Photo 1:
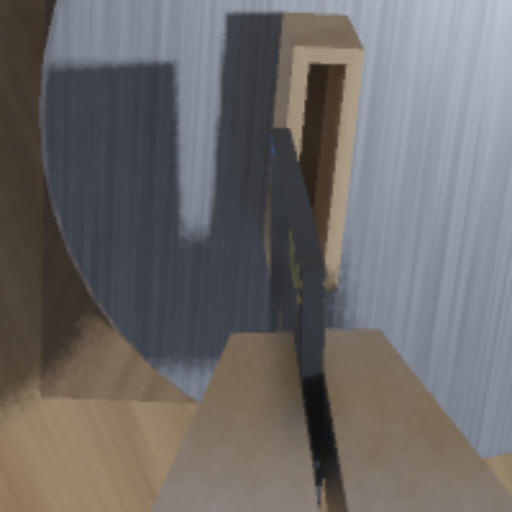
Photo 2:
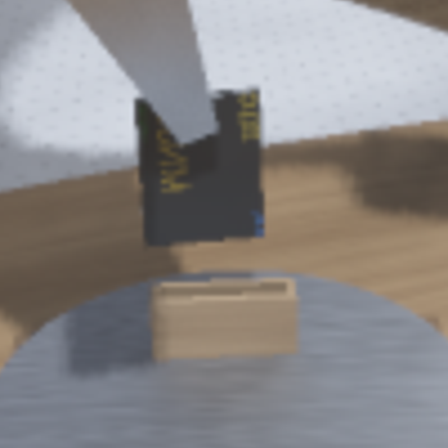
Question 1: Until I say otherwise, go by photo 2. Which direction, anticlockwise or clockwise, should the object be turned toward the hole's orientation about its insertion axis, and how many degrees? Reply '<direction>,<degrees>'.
clockwise,4.7
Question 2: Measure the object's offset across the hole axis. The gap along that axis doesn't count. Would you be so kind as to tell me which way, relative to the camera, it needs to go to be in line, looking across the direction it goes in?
Toward the camera
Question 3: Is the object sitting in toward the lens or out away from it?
out
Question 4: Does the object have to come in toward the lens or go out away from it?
in
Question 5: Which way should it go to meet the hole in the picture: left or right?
Right
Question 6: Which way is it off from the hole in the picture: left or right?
Left
